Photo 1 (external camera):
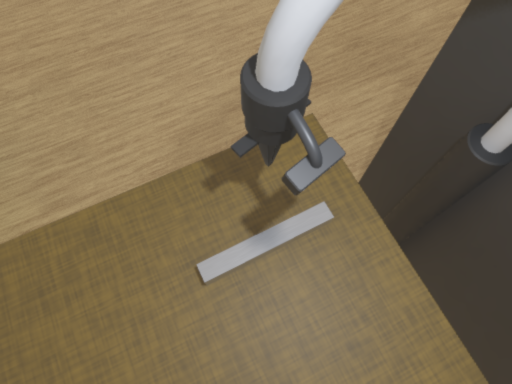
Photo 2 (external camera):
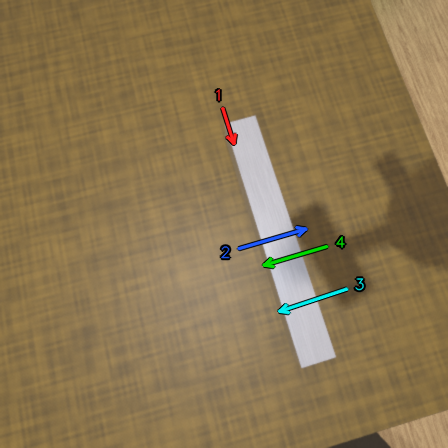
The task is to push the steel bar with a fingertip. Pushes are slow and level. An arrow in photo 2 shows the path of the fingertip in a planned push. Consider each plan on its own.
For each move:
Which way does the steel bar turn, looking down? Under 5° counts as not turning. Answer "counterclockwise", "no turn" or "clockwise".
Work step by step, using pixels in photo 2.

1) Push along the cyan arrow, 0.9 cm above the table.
Center of mass: (273, 234)
Path: (346, 289) to (279, 311)
Looking along the push, its line passes 7.1 cm left of the center of mass.
Pushing on the left turns it clockwise.
Answer: clockwise

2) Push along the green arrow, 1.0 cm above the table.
Center of mass: (273, 234)
Path: (326, 246) to (264, 265)
Looking along the push, its line passes 2.6 cm left of the center of mass.
Pushing on the left turns it clockwise.
Answer: clockwise
